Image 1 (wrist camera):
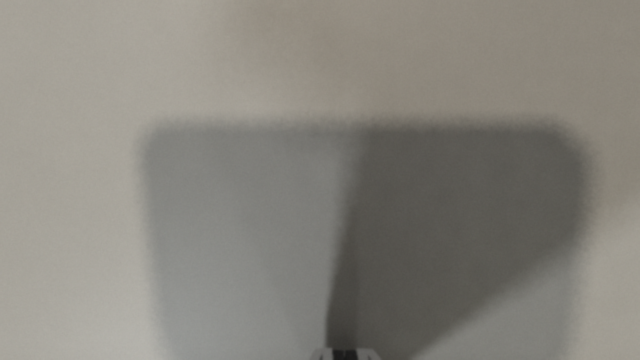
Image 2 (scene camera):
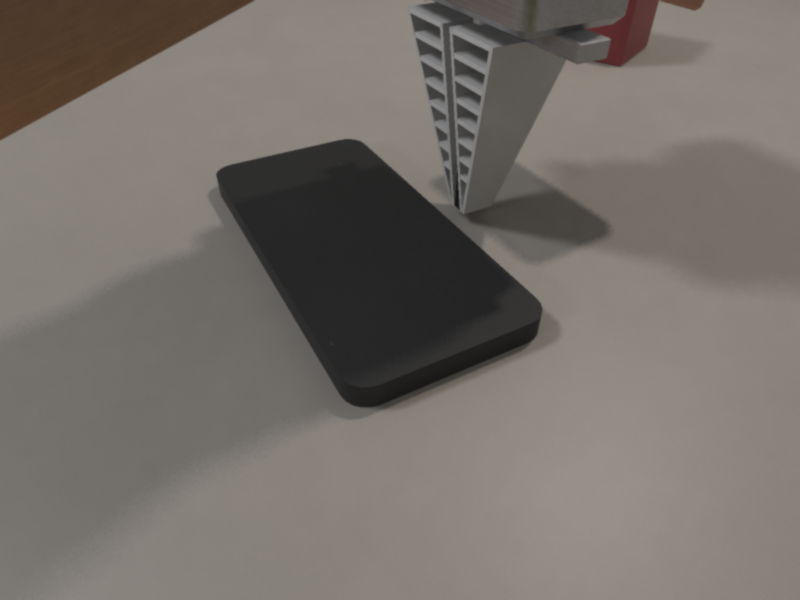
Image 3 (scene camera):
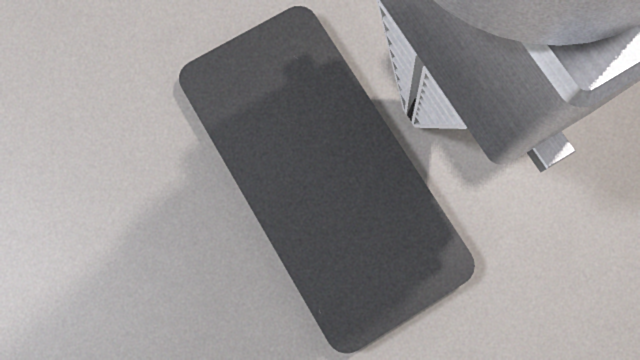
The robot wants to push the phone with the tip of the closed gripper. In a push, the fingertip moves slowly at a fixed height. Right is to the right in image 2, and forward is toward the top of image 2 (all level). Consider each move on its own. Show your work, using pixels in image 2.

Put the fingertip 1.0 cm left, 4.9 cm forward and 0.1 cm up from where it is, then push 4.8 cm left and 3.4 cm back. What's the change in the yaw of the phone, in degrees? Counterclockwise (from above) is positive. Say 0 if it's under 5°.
Center of mass: (354, 239)
Path: (442, 153) to (343, 186)
Looking along the push, its line passes 3.9 cm right of the center of mass.
Pushing on the right turns it counterclockwise.
Answer: 17

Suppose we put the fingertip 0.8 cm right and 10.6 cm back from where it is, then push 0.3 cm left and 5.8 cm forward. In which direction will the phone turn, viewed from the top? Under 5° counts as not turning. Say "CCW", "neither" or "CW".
Center of mass: (354, 239)
Path: (530, 386) to (495, 270)
Looking along the push, its line passes 5.3 cm right of the center of mass.
Pushing on the right turns it counterclockwise.
Answer: CCW
